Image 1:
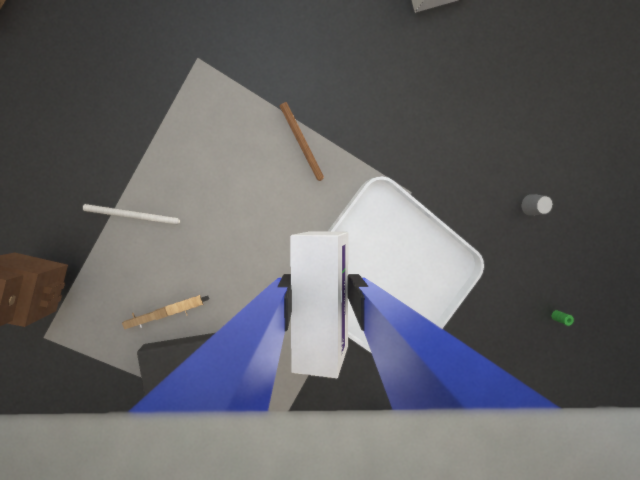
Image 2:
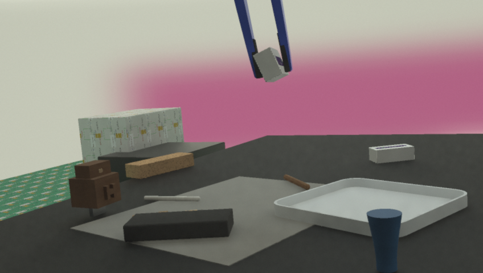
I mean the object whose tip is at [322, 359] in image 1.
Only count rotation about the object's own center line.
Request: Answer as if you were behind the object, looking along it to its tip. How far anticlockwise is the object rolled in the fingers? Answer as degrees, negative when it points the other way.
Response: -14
